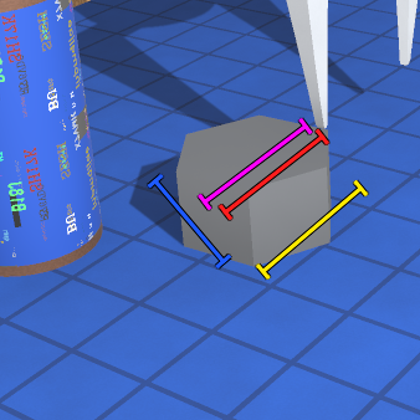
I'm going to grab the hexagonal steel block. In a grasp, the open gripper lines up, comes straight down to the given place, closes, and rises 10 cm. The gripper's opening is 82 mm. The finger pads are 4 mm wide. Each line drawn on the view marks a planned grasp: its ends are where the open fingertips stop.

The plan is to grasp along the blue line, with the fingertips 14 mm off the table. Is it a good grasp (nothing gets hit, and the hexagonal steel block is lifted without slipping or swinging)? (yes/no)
no
